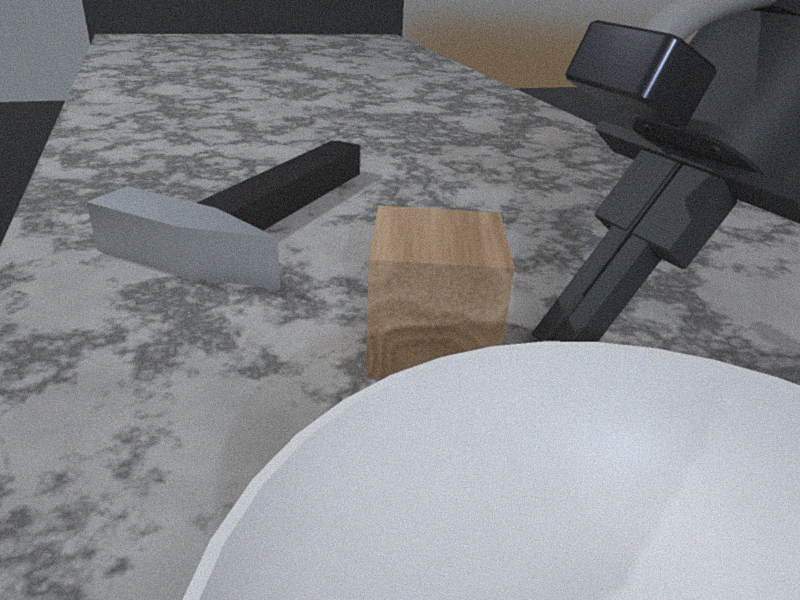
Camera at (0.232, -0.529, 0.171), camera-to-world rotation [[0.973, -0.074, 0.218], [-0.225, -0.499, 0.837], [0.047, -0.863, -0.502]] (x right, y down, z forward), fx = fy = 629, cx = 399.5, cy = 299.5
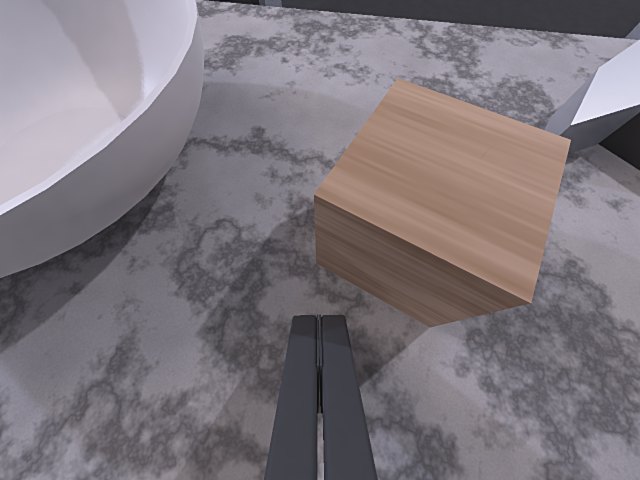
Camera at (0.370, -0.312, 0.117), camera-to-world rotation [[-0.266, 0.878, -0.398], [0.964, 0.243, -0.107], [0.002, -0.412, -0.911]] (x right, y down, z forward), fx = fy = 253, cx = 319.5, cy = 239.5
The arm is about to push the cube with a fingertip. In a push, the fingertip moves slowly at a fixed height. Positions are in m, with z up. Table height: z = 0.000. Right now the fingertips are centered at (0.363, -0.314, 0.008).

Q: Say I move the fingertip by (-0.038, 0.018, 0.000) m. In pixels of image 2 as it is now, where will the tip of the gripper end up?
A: (379, 260)

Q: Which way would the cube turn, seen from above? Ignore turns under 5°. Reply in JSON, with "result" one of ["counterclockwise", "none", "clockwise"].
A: {"result": "none"}
